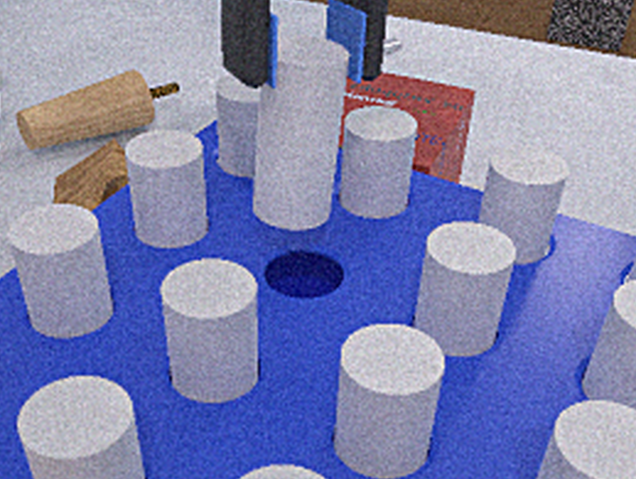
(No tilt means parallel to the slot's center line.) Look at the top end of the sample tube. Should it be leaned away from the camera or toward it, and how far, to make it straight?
Toward the camera, 4 degrees
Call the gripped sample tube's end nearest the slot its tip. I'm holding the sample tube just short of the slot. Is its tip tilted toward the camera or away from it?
Toward the camera.
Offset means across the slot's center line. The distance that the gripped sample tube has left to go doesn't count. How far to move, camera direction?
11.4 mm toward the camera.
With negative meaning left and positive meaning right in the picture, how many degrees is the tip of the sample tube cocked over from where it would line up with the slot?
-4°
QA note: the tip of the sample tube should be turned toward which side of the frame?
Right
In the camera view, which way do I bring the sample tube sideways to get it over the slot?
To the right
